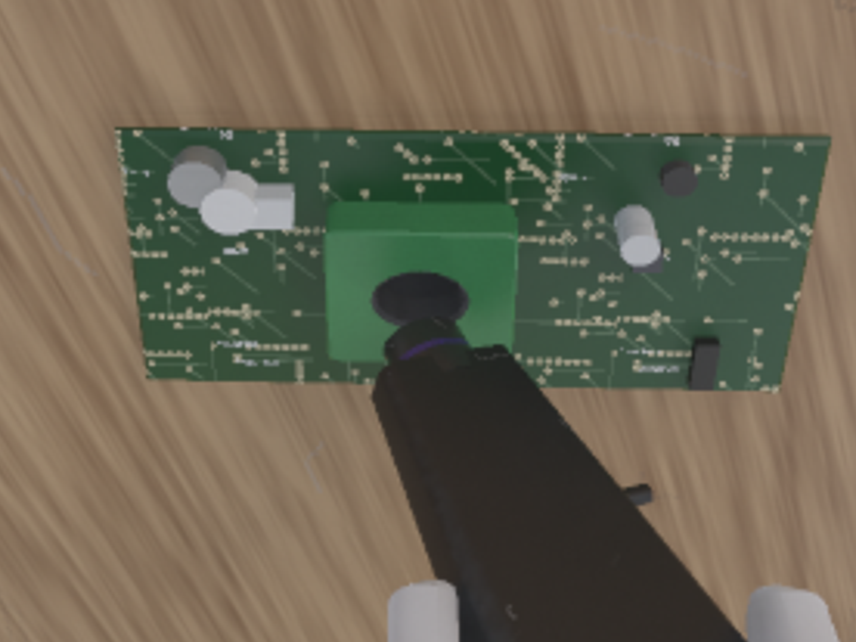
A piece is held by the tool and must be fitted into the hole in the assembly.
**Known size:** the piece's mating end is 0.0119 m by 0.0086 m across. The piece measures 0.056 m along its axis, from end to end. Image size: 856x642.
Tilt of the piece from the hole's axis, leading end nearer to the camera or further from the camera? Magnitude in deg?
Nearer, 9°
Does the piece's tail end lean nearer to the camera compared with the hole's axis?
No
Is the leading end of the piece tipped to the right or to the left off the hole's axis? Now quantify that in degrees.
Left, 25°
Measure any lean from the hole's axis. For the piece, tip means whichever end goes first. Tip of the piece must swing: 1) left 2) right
2
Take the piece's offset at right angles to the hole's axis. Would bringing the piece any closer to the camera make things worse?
No
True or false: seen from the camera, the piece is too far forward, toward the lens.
False
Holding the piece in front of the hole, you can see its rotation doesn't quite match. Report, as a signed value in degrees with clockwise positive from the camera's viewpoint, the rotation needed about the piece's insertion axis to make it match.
-14 degrees
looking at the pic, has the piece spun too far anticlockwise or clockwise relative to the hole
clockwise
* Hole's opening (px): (420, 301)
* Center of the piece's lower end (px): (420, 339)
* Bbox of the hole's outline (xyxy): [376, 275, 464, 326]
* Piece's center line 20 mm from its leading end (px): (488, 456)
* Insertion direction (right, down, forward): [0.03, -0.46, 0.89]
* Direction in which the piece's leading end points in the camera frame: [-0.40, -0.54, 0.74]
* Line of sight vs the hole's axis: 40°
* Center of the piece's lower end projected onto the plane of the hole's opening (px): (420, 316)
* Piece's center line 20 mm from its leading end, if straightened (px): (420, 452)
